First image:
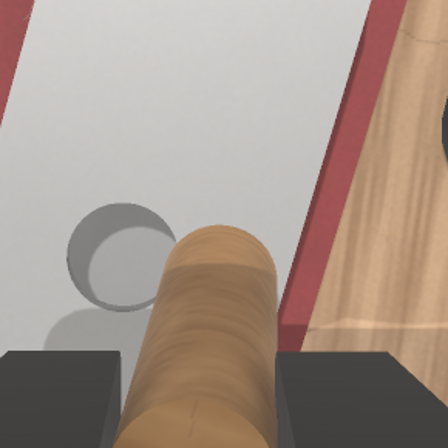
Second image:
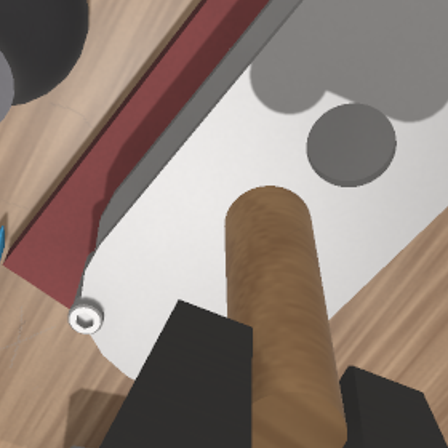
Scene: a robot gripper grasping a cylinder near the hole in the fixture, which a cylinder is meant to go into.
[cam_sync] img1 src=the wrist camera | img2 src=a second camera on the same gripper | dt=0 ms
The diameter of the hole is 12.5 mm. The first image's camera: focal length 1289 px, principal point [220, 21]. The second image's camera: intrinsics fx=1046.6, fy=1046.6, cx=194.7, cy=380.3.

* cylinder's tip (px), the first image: [220, 280]
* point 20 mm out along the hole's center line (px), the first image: [110, 317]
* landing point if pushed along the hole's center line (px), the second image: [268, 147]
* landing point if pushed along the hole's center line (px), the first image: [217, 215]
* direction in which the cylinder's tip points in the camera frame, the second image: [0.01, -0.60, 0.80]
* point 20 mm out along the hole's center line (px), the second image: [360, 211]

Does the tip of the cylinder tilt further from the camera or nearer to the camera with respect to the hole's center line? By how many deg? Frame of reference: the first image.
0 deg
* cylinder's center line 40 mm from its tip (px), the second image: [288, 435]
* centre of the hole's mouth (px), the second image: [351, 146]

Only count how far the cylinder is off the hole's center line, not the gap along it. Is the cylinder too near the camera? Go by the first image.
Yes

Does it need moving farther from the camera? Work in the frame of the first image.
Yes.

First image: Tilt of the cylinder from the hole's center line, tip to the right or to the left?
right

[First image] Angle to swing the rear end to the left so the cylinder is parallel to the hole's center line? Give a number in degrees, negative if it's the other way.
-3
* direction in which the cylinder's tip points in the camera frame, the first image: [0.04, -0.11, 0.99]
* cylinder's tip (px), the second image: [267, 225]
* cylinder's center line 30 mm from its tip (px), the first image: [201, 413]
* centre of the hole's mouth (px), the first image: [122, 257]
